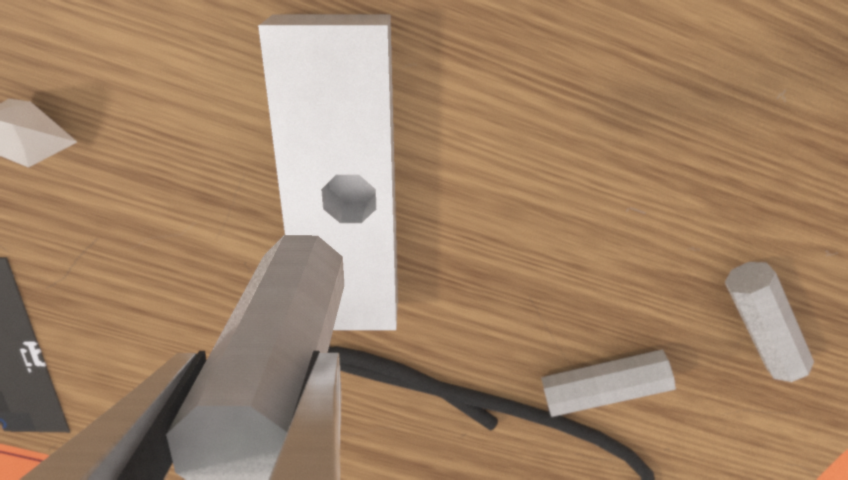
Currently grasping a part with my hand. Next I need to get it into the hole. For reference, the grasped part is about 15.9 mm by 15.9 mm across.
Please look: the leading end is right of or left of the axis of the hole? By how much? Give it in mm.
Left, 5.9 mm

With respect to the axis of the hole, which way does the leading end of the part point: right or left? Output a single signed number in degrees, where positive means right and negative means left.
+2

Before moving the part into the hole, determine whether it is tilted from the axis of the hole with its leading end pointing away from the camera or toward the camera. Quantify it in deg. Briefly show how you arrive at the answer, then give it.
Leading end at (304, 270)
30 mm back along its center line: (268, 361)
If it were straight, that would be at (272, 372)
The difference has a component of 9.4 px toward the camera
At about 4.76 px/mm, that's 9.4 / 4.76 = 2.0 mm
Its back end leans asin(2.0 / 30) = 4° that way, so its leading end points away from the camera
Final answer: Away, 4 degrees

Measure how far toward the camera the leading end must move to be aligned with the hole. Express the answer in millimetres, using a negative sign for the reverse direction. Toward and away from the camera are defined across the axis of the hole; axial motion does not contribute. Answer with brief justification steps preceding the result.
Leading end at (304, 270), hole at (349, 199)
Gap along the axis ≈ 74.3 mm
Pushed straight in, it lands at (345, 140)
Its miss has a component of 55.6 px toward the camera
Scale that way ≈ 2.91 px/mm
Offset = 55.6 / 2.91 = 19.1 mm
Final answer: -19.1
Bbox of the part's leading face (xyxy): [264, 235, 344, 304]
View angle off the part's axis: 31 degrees
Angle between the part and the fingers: 4 degrees
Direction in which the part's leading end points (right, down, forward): [0.01, -0.43, 0.90]
